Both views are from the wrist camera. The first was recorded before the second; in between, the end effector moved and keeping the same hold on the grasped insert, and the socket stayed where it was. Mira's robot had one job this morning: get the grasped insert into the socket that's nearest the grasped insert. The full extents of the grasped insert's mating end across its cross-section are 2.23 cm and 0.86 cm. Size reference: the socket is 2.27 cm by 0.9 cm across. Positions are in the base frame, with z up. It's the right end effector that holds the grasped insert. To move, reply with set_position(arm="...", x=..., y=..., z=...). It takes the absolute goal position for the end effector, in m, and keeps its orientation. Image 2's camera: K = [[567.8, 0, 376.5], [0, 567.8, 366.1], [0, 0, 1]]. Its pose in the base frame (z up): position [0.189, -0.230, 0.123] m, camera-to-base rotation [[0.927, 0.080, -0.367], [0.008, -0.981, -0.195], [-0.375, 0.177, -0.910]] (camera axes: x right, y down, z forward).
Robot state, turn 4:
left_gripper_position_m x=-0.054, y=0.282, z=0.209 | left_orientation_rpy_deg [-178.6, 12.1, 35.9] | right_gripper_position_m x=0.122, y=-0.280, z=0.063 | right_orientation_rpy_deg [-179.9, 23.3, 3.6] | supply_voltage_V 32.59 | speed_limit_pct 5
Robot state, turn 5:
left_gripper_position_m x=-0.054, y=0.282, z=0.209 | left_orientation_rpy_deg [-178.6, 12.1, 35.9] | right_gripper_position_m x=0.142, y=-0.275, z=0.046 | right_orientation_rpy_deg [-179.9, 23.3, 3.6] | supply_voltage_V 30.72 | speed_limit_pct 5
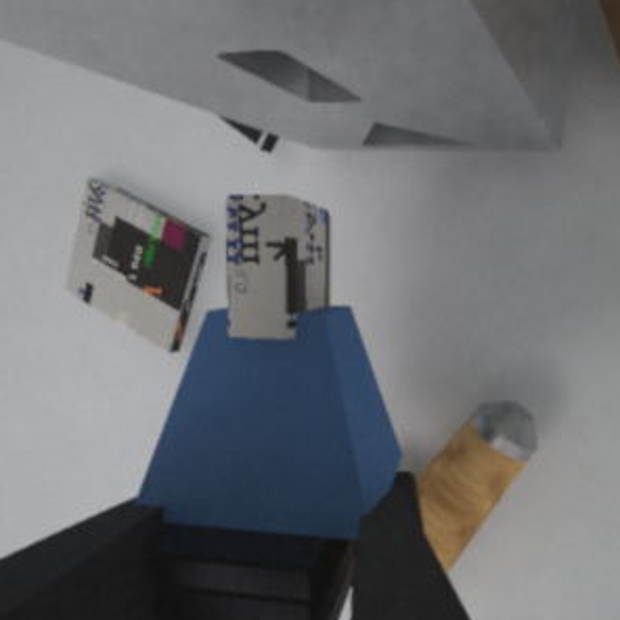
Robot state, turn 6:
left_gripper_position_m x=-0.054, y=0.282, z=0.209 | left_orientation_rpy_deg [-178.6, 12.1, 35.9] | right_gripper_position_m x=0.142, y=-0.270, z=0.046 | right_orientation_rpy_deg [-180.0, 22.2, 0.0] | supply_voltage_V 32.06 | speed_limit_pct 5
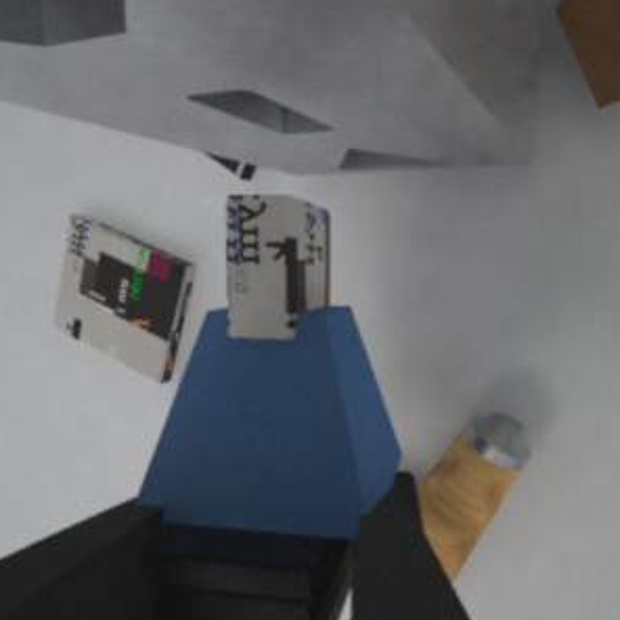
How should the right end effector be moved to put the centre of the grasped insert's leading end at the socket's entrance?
set_position(arm="right", x=0.142, y=-0.259, z=0.049)

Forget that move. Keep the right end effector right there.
set_position(arm="right", x=0.142, y=-0.270, z=0.046)
